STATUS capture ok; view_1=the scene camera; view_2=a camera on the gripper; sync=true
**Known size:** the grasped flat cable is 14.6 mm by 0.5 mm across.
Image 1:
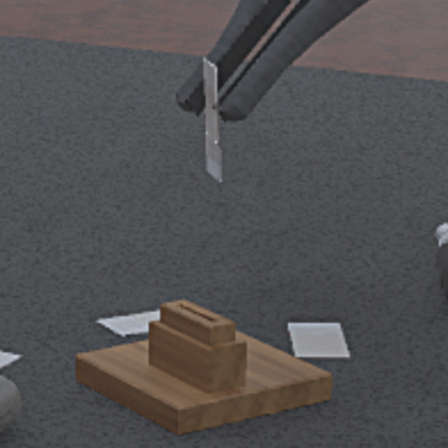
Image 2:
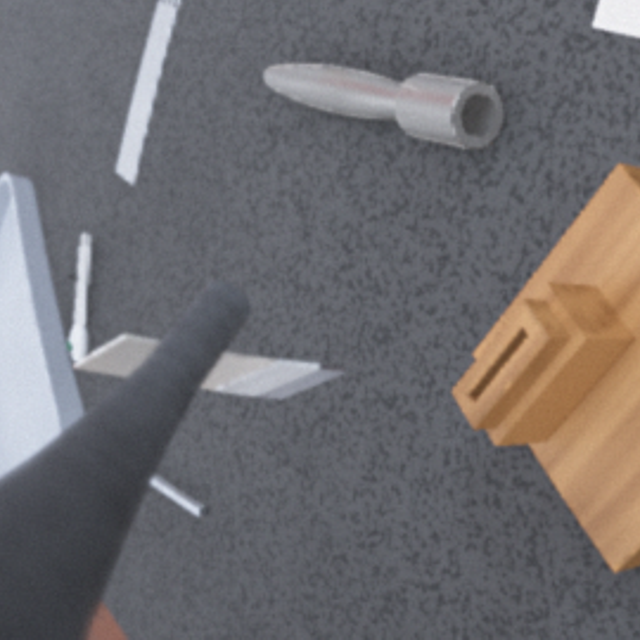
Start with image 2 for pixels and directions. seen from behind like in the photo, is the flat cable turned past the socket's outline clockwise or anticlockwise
clockwise
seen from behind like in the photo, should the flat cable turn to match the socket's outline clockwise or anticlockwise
anticlockwise
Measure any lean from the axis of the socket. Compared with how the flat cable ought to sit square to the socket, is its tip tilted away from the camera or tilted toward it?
Away from the camera
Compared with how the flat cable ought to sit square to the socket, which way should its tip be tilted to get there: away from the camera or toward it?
Toward it
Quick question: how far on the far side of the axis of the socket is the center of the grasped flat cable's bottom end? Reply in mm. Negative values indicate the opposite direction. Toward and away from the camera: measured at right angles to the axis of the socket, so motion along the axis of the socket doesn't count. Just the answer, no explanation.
-3
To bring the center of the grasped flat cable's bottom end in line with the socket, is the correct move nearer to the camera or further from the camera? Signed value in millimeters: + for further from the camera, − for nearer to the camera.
+3
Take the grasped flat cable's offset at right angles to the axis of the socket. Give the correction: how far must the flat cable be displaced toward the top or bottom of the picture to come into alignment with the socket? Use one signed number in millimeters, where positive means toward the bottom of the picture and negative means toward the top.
-3 mm
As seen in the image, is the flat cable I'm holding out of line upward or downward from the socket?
downward
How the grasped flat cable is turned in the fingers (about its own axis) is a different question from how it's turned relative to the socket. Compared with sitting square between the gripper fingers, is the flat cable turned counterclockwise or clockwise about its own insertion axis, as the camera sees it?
Clockwise
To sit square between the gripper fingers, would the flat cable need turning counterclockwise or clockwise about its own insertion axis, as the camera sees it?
Counterclockwise
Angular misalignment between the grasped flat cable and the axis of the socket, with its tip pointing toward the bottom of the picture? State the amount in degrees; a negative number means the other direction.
+3
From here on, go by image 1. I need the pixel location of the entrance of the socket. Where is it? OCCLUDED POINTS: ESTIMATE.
[197, 312]
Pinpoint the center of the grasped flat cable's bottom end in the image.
[213, 176]
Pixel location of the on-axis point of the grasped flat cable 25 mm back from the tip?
[210, 78]
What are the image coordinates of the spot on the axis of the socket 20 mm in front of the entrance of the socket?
[199, 235]
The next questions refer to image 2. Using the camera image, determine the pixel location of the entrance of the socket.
[496, 366]
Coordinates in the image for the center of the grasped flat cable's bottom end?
[312, 384]
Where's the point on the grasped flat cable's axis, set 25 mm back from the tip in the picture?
[128, 357]
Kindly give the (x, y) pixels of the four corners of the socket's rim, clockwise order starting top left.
[521, 326], [526, 335], [472, 403], [467, 394]
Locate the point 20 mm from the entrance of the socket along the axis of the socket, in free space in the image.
[388, 363]
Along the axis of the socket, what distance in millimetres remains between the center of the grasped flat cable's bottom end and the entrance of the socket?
35 mm
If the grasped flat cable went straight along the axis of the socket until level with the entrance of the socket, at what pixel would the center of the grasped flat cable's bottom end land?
[513, 386]
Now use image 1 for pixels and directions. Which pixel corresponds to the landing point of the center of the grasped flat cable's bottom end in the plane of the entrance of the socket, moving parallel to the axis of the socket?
[211, 308]
